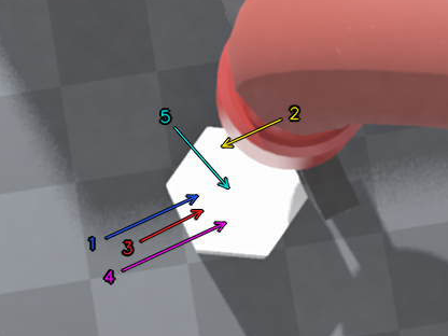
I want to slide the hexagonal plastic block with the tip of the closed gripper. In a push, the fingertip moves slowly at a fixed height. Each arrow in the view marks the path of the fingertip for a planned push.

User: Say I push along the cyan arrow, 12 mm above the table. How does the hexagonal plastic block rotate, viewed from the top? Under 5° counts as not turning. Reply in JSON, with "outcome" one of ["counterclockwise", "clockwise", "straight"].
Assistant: {"outcome": "straight"}
